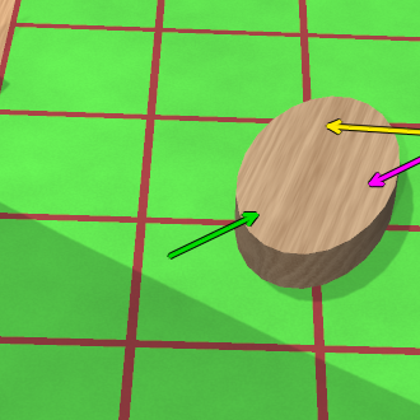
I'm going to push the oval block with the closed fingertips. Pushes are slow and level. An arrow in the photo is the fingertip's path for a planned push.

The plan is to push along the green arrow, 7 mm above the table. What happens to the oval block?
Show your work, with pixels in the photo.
The push goes from (170, 256) to (255, 215).
In the photo, it goes mostly right.
The center of mass is at (317, 186).
The push's line passes through the center of mass.
Pushing right, through the center of mass, slides it with almost no turn.
Answer: It slides along with almost no turn.
